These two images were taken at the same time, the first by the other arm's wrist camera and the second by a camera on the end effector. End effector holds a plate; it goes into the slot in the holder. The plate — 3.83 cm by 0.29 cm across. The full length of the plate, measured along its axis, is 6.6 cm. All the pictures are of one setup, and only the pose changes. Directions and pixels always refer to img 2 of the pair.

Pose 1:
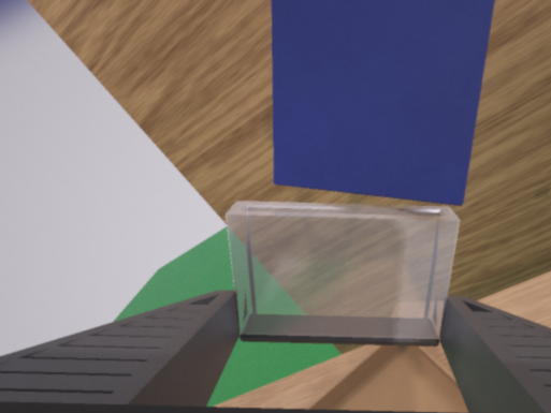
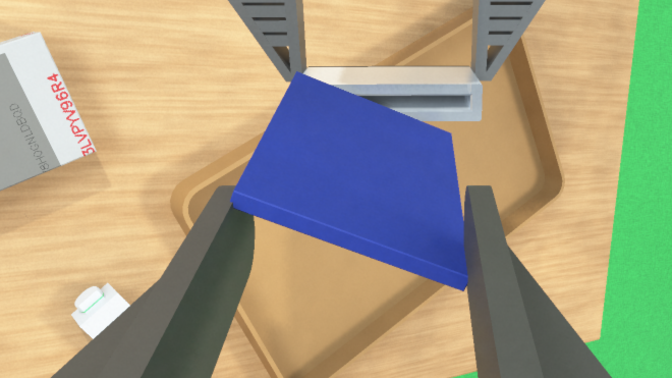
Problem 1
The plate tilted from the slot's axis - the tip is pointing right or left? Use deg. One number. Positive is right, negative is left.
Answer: 1

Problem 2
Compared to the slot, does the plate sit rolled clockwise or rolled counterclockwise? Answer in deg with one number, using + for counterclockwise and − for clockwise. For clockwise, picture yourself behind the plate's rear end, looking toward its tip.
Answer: -23

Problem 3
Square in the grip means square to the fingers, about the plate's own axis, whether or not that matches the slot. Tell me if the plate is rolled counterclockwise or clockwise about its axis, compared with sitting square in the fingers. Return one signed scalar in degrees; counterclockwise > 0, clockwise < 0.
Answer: -23

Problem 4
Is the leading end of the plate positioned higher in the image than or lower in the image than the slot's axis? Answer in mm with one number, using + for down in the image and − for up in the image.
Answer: 0

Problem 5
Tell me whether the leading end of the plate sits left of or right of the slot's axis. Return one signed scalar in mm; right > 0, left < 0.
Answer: -3
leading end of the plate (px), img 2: (373, 108)
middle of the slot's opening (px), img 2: (388, 103)
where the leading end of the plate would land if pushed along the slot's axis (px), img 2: (373, 105)
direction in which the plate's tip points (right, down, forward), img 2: [0.00, -0.45, 0.90]
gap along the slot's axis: 3 mm

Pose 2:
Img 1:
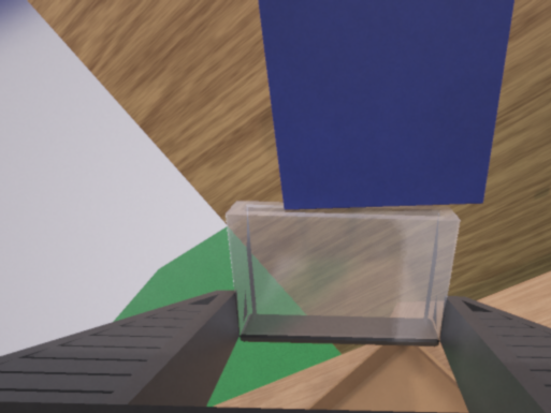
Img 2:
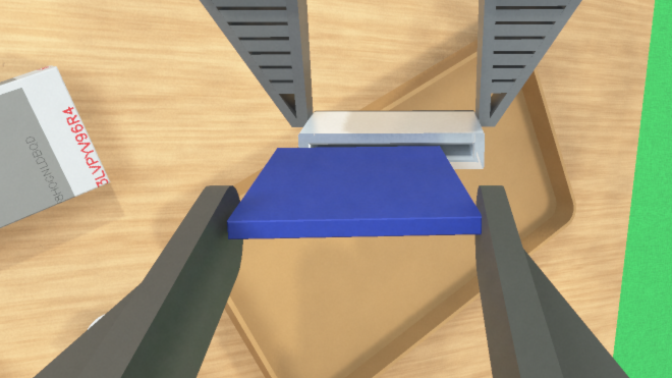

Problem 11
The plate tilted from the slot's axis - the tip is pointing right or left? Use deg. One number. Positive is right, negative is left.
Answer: -4

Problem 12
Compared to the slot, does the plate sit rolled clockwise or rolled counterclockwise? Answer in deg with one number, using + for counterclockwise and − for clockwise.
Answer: 0

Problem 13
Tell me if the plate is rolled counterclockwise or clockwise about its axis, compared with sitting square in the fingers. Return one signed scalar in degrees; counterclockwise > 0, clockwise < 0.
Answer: 0

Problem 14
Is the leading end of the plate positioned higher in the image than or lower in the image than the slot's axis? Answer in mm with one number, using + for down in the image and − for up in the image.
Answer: 0

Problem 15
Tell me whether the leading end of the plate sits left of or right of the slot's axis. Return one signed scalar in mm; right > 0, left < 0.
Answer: -8
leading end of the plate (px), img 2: (359, 152)
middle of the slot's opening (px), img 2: (391, 151)
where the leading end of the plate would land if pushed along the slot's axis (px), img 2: (359, 151)
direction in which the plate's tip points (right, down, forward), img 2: [-0.06, -0.26, 0.96]
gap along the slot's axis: 1 mm

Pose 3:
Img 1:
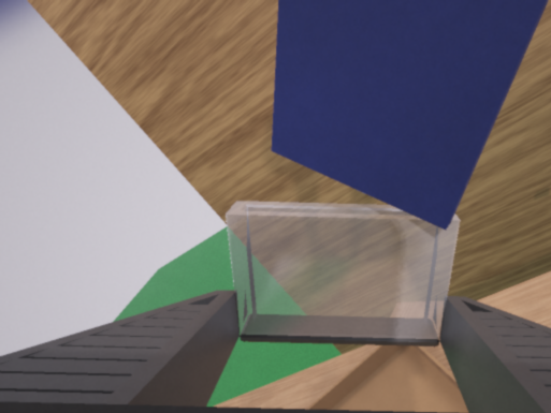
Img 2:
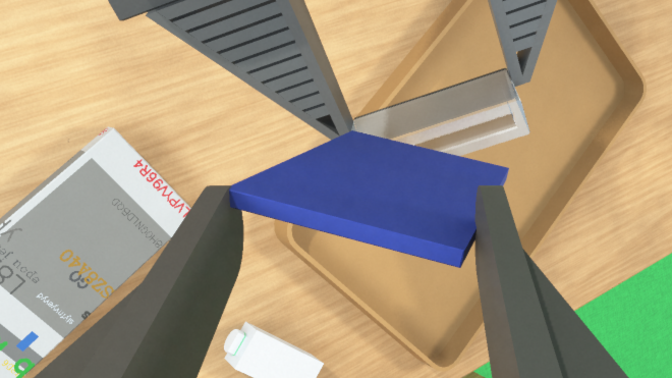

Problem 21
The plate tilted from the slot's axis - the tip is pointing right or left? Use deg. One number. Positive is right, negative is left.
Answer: 12

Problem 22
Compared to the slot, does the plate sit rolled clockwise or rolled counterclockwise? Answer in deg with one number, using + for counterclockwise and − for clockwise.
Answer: -29

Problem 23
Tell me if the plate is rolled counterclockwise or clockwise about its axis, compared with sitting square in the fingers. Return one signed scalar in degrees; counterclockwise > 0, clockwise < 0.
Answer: -11

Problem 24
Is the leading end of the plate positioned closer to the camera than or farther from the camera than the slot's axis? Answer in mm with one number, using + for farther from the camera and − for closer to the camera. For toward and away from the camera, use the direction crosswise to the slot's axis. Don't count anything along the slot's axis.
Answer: 0

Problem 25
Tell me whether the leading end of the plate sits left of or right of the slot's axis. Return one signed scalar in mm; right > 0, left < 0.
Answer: -2
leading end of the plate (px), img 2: (428, 154)
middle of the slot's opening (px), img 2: (436, 145)
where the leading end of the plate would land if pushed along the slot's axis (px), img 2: (427, 146)
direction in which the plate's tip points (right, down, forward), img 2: [0.22, -0.25, 0.94]
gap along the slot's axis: 5 mm
